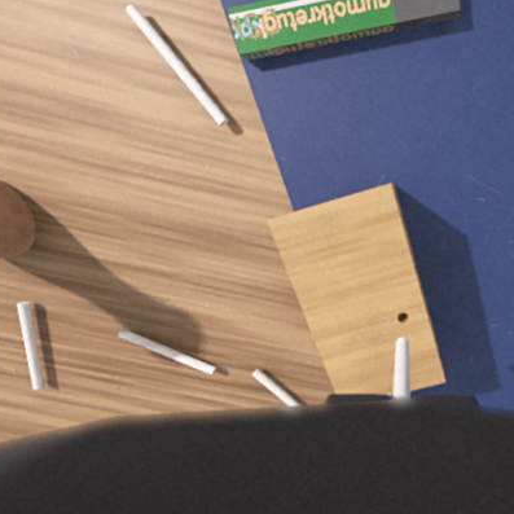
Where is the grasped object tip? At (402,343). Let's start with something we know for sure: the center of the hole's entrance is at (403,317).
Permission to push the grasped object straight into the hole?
Yes. It's lined up and straight, so slide it straight in.
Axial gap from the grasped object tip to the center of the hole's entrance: 22.2 mm
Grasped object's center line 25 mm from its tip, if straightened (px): (402,386)
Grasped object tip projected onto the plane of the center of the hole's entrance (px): (403,317)
